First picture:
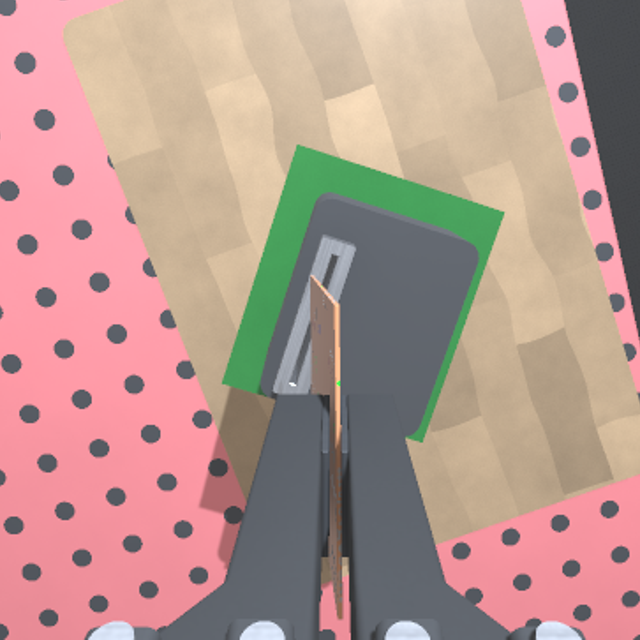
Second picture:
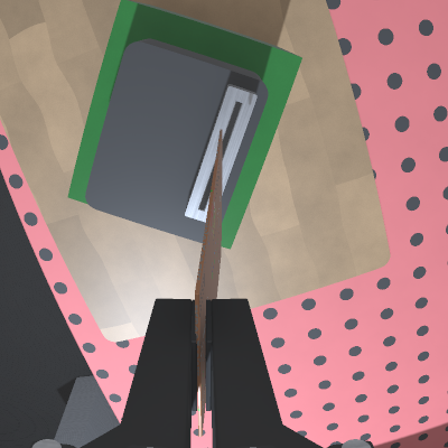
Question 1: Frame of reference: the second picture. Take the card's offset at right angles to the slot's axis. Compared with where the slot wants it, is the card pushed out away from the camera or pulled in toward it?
Pushed out
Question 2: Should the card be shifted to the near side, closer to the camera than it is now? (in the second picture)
Yes
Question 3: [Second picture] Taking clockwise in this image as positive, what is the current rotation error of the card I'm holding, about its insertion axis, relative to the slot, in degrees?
-18°
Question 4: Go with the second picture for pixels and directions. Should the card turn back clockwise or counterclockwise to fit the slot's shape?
clockwise
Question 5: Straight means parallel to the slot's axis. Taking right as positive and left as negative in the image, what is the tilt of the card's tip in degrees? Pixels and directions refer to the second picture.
4°
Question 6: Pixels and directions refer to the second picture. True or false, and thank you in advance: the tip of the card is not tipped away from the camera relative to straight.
True
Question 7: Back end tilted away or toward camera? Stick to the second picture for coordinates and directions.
away
